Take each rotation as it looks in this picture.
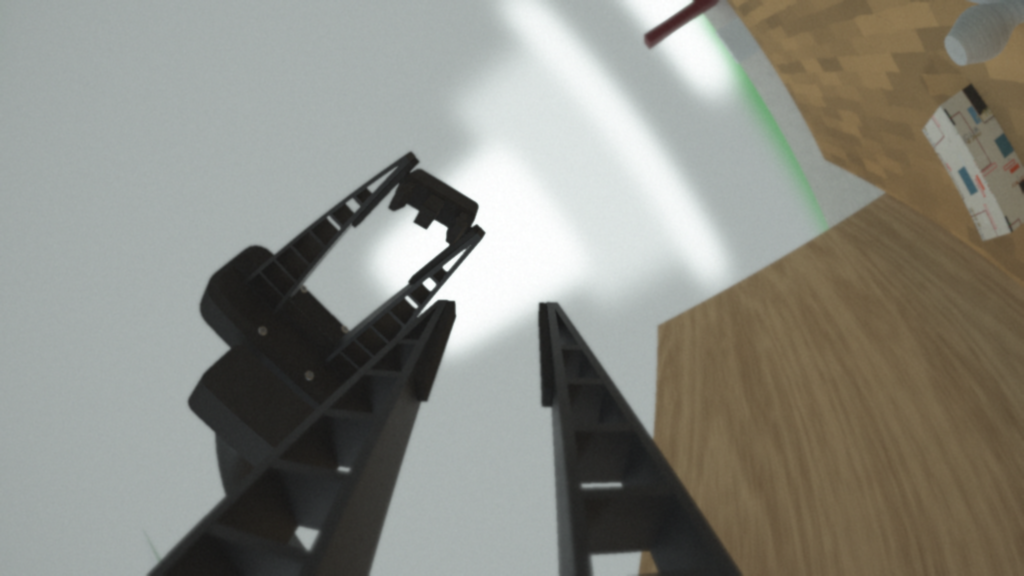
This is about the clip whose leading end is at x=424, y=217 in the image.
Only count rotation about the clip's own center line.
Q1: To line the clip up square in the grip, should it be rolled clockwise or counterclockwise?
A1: clockwise

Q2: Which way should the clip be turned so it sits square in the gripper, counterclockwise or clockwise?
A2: clockwise
